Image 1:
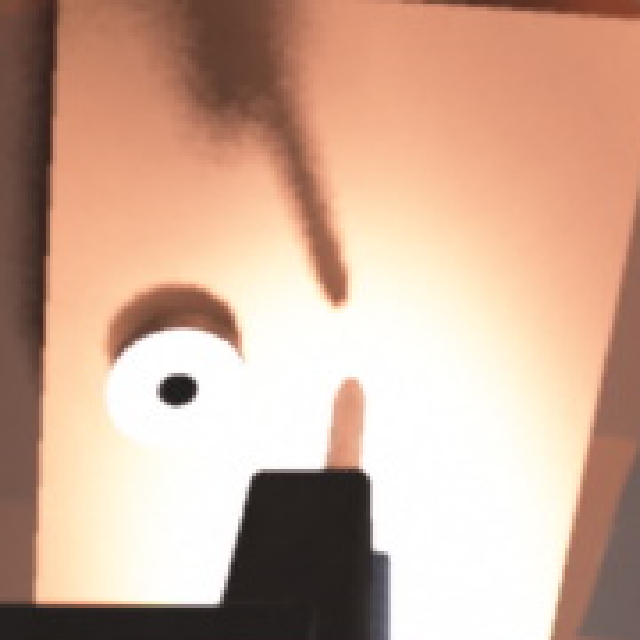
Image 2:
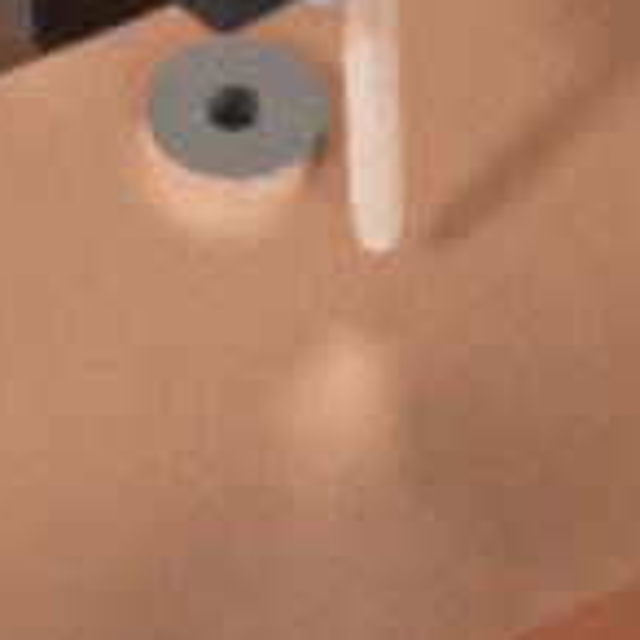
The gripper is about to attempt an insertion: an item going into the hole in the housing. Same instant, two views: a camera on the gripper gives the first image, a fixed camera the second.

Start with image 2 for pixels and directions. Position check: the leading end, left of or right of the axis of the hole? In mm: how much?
13.2 mm right
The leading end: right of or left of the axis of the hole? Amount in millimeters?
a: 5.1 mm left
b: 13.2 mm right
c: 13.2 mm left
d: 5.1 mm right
b
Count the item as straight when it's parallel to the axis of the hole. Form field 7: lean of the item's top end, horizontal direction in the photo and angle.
Left, 6°
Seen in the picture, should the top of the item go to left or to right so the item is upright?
right
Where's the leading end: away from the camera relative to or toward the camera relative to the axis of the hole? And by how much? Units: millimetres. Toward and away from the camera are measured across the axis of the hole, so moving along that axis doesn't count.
15.7 mm toward
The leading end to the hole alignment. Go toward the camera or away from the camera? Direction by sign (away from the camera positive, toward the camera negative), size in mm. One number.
15.7
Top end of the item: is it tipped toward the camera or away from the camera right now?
away
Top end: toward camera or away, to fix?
toward
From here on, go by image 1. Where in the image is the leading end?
(351, 385)
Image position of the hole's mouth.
(177, 390)
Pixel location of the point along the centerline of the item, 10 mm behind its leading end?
(345, 444)
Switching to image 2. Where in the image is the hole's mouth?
(234, 107)
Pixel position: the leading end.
(378, 239)
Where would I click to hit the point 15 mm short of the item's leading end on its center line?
(373, 100)
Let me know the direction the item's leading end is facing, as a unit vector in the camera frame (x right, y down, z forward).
[0.11, 0.63, 0.77]
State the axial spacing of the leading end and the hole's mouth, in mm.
3.0
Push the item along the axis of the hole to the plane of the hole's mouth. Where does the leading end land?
(376, 260)
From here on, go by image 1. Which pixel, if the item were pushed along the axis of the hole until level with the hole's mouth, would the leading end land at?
(348, 369)
